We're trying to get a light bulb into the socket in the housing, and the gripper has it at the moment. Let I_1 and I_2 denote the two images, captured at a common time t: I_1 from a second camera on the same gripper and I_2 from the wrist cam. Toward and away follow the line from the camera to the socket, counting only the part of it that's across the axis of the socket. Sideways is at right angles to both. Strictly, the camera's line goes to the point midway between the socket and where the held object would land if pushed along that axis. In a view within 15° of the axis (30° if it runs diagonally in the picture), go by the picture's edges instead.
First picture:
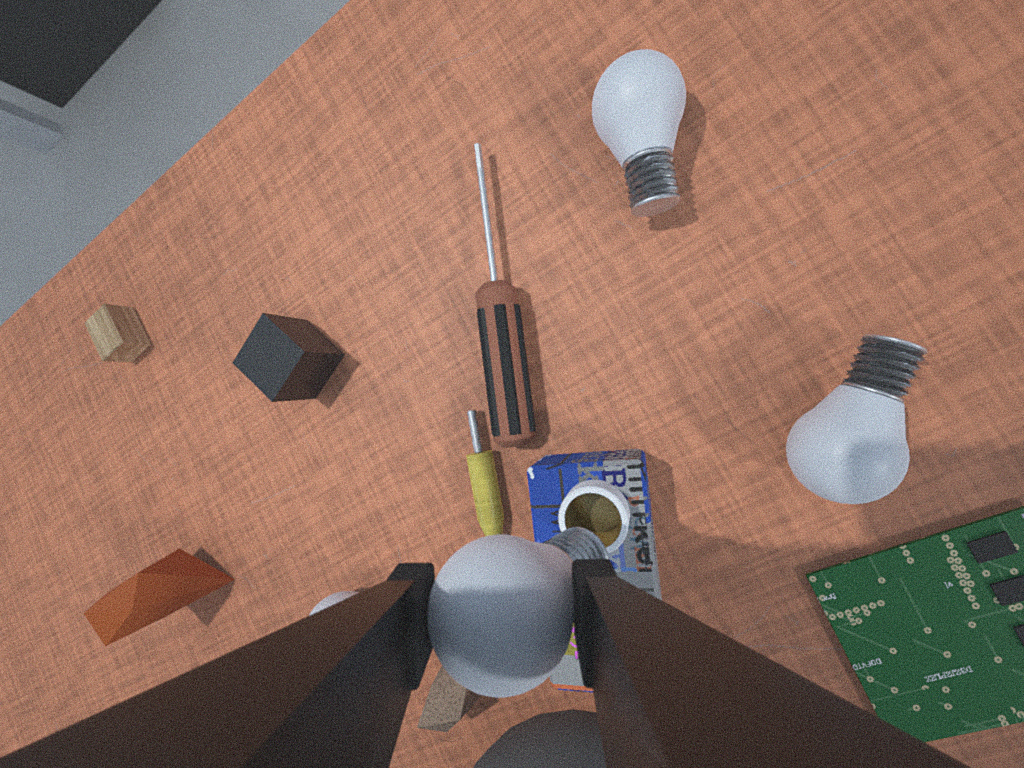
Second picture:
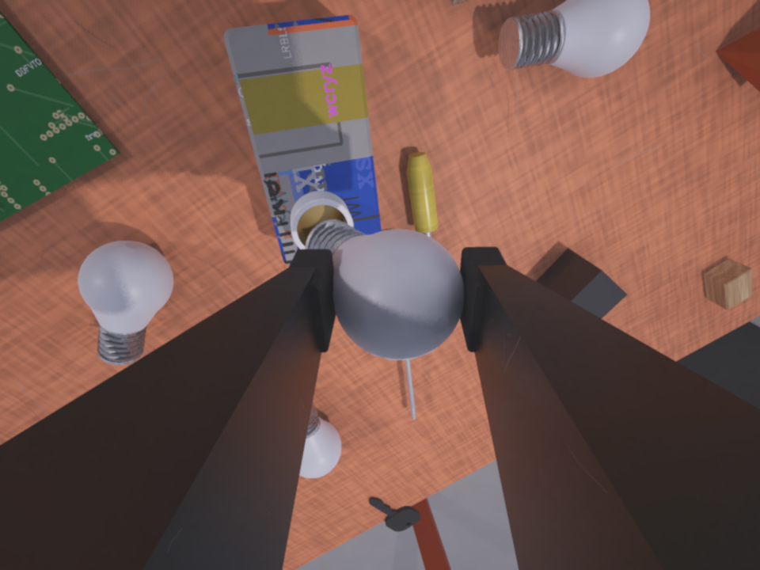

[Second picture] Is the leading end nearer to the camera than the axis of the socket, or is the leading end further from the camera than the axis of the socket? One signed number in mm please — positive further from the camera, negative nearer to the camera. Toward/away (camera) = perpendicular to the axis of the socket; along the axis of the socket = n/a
-3
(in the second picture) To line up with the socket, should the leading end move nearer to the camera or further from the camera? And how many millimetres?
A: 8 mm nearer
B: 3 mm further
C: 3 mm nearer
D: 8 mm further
B
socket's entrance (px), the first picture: [592, 521]
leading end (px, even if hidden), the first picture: [583, 556]
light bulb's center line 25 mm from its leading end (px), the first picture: [531, 590]
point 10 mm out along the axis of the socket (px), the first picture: [588, 531]
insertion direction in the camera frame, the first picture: [0.29, -0.02, 0.96]
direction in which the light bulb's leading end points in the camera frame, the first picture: [0.61, -0.03, 0.79]
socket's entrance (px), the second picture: [323, 229]
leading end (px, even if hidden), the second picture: [328, 244]
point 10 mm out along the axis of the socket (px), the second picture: [325, 240]
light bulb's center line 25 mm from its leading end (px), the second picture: [372, 276]
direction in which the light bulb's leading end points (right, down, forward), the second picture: [-0.55, -0.41, 0.73]
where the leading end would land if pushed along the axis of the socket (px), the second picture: [322, 220]
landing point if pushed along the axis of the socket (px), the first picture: [592, 531]
